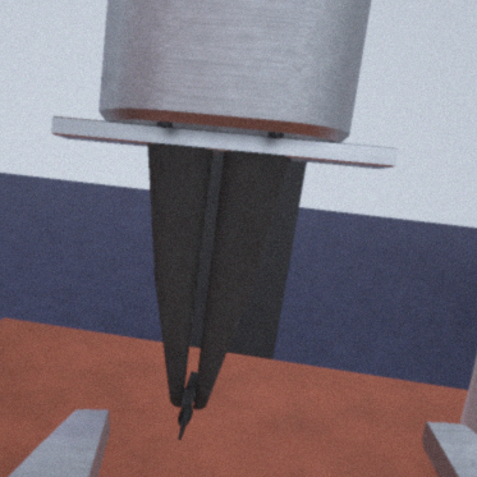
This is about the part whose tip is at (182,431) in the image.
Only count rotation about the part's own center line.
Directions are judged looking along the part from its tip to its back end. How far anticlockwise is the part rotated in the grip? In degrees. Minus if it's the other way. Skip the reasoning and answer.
-12
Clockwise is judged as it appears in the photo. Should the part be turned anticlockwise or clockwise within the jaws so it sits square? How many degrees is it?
12 degrees anticlockwise
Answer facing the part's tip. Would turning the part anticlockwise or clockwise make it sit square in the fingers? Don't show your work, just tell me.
anticlockwise
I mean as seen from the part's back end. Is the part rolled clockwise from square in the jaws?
no
